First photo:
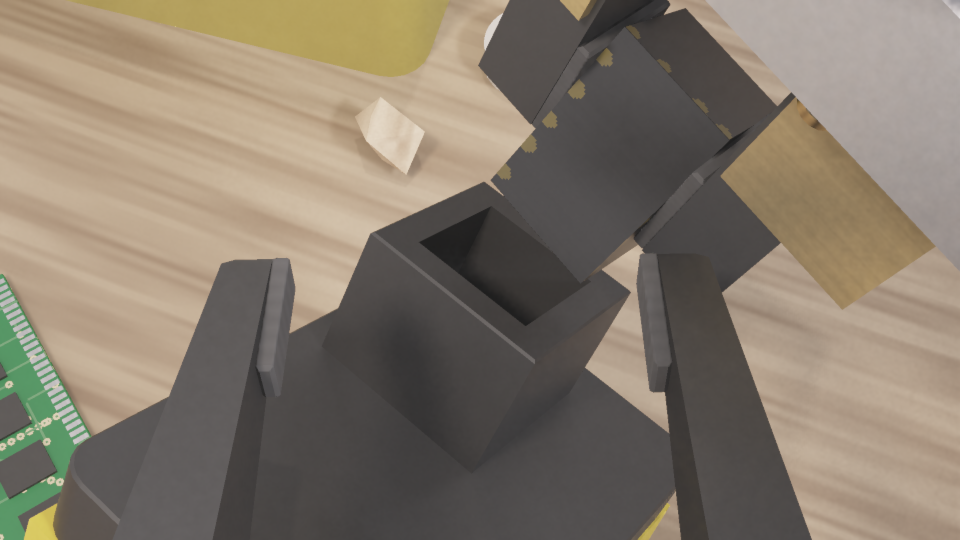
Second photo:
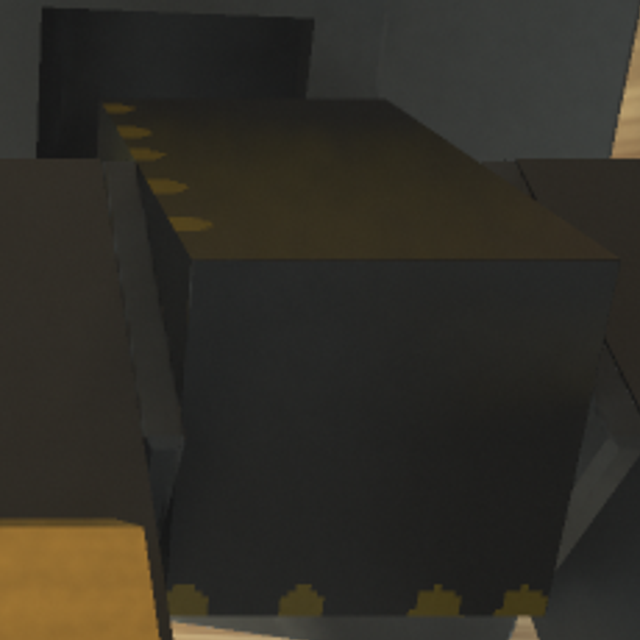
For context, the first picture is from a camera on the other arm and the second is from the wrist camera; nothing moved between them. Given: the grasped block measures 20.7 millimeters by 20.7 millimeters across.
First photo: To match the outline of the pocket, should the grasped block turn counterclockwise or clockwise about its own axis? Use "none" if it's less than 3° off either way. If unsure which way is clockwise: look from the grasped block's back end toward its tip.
none
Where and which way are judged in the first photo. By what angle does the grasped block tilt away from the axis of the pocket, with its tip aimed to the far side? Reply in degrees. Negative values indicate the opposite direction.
4
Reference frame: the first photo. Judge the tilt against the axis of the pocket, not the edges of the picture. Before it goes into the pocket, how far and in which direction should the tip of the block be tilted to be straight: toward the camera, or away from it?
4° toward the camera
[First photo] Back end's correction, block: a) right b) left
b
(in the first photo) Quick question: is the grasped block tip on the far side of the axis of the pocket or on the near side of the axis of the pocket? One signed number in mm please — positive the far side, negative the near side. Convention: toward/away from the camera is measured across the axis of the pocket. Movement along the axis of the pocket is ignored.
-4.0
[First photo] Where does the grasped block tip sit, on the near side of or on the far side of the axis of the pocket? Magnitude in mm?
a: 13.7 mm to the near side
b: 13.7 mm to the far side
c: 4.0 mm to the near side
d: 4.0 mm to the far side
c
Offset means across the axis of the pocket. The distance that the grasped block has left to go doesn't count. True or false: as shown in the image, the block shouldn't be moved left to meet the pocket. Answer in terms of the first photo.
False
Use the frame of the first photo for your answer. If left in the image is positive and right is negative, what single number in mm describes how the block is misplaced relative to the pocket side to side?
-4.8 mm
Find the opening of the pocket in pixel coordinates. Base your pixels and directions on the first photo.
(507, 262)
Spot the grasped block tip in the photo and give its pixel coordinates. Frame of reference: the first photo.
(567, 213)
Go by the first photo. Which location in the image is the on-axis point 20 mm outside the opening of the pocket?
(557, 166)
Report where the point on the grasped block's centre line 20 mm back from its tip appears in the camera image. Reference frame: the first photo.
(648, 129)
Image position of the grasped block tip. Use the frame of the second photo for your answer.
(229, 232)
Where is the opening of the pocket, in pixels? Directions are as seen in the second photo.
(165, 142)
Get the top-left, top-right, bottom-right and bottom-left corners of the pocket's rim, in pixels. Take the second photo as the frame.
(41, 7), (315, 18), (286, 274), (32, 252)
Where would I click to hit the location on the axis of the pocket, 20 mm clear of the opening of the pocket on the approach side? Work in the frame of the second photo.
(150, 214)
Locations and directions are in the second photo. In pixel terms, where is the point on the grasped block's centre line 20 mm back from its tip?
(307, 344)
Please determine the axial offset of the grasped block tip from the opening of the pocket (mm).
15.7
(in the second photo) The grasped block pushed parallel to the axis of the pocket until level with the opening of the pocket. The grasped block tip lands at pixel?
(231, 173)
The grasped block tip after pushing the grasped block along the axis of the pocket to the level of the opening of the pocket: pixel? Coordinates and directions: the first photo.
(527, 287)
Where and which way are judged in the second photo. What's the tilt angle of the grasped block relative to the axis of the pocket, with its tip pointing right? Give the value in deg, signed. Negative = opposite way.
-14
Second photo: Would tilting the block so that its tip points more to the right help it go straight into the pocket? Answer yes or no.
yes
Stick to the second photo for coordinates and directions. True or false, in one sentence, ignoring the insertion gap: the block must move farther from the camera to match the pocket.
False, it must not move farther from the camera.
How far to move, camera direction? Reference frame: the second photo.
2.2 mm toward the camera.
